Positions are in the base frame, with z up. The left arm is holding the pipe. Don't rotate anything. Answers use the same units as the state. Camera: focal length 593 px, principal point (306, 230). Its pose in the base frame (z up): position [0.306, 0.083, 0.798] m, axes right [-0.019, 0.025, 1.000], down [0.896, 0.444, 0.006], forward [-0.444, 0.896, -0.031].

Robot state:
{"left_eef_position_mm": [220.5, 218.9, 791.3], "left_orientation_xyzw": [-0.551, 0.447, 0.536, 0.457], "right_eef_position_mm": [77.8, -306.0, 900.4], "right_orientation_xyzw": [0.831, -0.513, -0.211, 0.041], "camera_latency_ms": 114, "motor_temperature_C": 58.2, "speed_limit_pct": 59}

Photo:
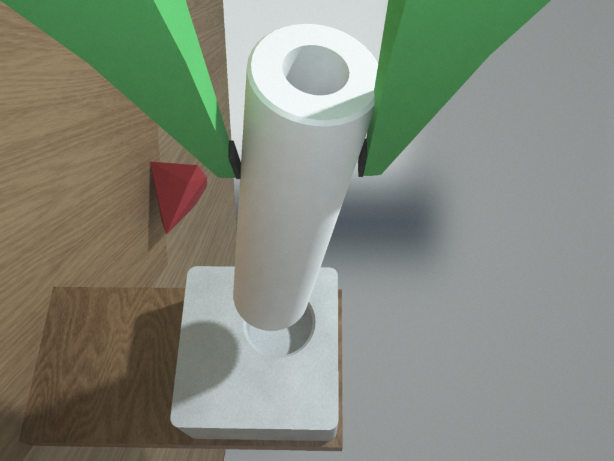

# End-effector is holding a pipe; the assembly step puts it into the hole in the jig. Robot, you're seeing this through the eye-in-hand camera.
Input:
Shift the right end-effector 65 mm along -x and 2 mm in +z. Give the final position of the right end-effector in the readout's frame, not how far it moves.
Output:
[12.8, -306.0, 902.4]

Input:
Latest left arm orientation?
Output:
[-0.551, 0.447, 0.536, 0.457]

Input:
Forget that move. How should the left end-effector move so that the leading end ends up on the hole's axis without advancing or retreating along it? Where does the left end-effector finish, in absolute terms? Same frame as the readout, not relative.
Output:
[219.5, 218.9, 792.0]
